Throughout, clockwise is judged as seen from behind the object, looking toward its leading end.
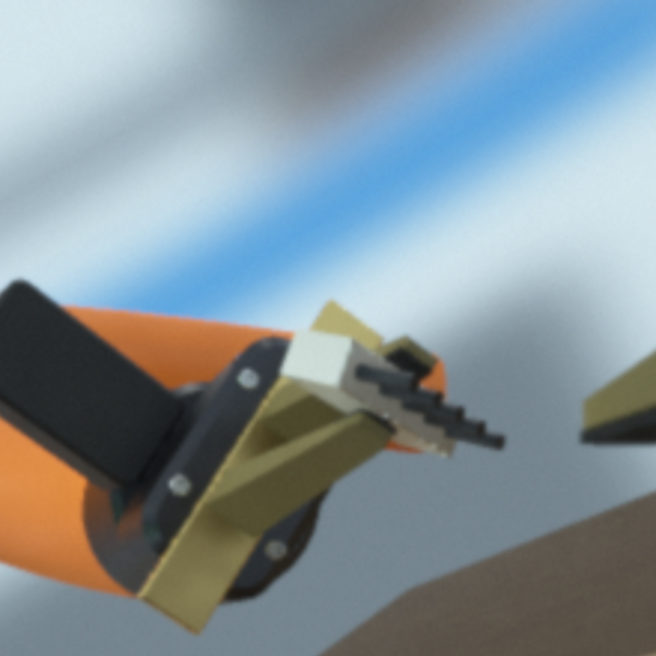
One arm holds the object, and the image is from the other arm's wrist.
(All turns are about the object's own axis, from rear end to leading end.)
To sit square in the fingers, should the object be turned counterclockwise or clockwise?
Counterclockwise
